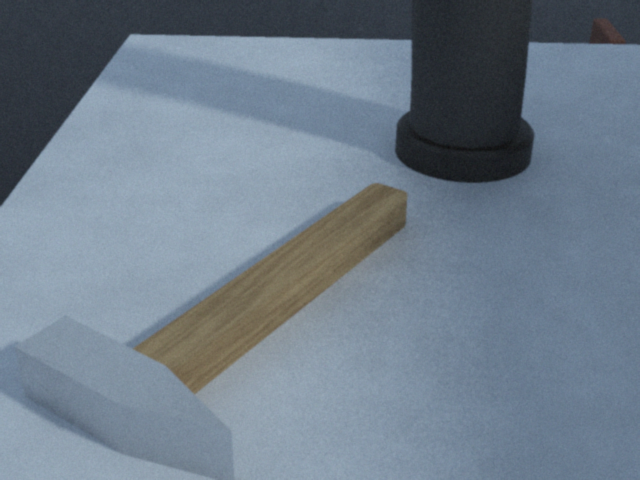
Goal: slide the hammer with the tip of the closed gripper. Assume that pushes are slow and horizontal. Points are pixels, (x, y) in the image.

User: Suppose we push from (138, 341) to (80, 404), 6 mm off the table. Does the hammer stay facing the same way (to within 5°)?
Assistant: No
